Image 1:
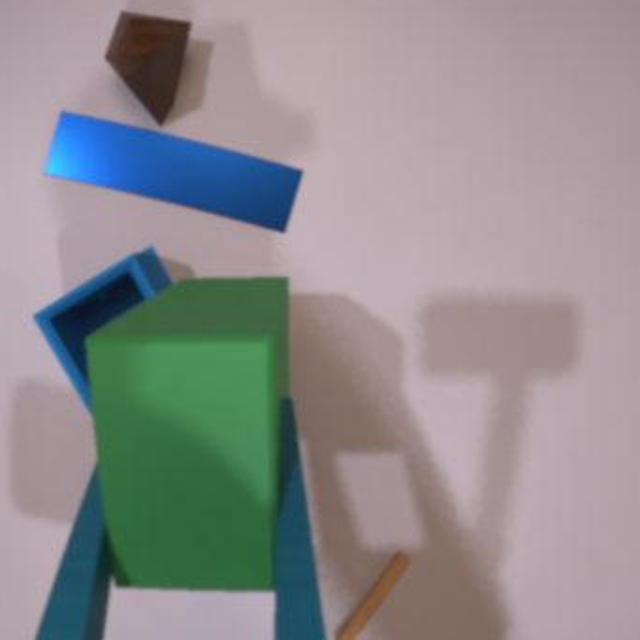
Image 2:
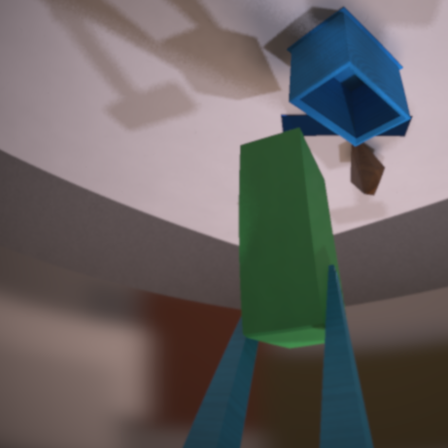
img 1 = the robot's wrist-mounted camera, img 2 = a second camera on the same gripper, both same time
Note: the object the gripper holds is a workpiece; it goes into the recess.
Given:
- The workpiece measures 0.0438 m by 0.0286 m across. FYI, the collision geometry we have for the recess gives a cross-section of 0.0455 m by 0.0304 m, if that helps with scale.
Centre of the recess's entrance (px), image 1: (123, 357)
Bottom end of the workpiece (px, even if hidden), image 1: (237, 355)
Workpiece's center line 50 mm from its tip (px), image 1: (213, 409)
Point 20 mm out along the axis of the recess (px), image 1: (111, 369)
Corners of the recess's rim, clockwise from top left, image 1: (46, 320), (128, 270), (200, 396), (120, 441)
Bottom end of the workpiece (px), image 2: (285, 162)
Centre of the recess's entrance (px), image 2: (352, 110)
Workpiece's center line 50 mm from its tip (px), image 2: (293, 257)
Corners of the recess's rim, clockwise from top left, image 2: (299, 102), (348, 70), (401, 118), (356, 141)
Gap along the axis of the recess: 22 mm
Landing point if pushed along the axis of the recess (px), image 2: (286, 126)
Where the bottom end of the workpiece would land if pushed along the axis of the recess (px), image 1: (237, 344)
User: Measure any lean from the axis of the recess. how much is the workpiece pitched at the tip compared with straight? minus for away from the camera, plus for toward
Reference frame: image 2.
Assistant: -5°
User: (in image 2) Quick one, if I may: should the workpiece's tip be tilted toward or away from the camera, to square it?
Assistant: Toward
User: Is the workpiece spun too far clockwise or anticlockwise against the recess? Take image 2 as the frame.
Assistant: clockwise
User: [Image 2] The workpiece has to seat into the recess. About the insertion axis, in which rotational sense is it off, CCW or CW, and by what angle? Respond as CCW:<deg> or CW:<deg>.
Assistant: CW:28
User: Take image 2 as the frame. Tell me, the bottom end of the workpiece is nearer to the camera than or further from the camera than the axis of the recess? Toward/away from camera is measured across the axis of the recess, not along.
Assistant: Further
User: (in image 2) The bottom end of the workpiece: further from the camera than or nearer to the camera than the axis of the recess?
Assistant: Further
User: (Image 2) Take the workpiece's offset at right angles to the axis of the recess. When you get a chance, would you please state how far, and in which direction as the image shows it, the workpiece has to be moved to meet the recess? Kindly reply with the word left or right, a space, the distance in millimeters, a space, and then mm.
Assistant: right 34 mm
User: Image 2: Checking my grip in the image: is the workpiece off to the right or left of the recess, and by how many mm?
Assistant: Left, 34 mm
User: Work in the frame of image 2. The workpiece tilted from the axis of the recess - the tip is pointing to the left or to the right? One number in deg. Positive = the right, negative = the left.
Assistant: -5
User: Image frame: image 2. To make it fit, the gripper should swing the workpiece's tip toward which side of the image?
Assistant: Right
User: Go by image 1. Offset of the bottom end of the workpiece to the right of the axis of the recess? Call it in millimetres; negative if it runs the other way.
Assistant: 36
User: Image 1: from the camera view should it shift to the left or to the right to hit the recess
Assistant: to the left
